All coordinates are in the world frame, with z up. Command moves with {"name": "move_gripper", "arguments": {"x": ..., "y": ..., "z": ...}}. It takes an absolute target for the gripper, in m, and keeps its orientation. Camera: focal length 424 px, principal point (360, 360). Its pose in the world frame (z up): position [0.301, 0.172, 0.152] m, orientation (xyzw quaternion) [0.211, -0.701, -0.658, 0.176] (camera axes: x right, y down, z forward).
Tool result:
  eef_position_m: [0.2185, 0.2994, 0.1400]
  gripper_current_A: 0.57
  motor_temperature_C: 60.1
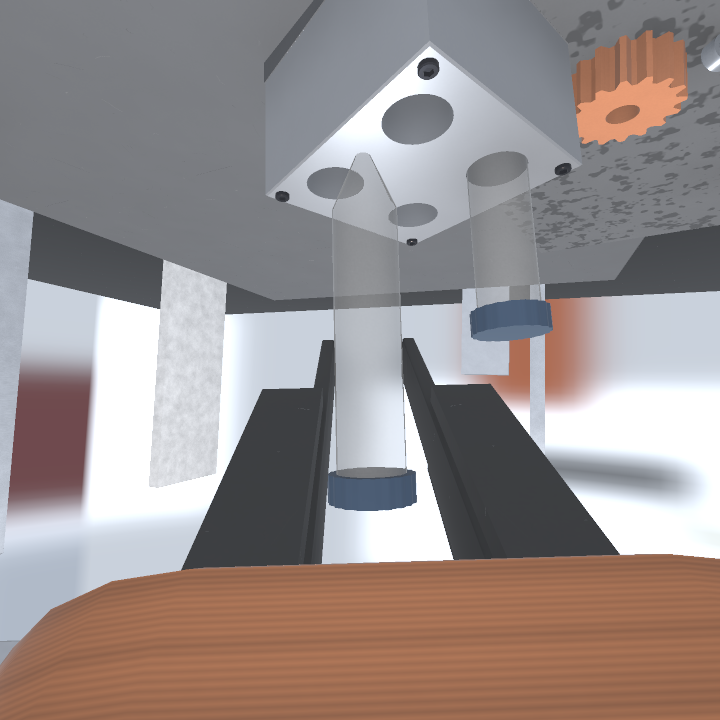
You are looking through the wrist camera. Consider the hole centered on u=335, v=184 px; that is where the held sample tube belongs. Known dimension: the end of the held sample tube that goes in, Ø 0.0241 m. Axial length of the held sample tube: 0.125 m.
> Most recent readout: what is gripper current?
0.57 A

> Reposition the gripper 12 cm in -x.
{"name": "move_gripper", "arguments": {"x": 0.0985, "y": 0.2994, "z": 0.1400}}

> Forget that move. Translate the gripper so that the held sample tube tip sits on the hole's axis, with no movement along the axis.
{"name": "move_gripper", "arguments": {"x": 0.2164, "y": 0.3243, "z": 0.1425}}
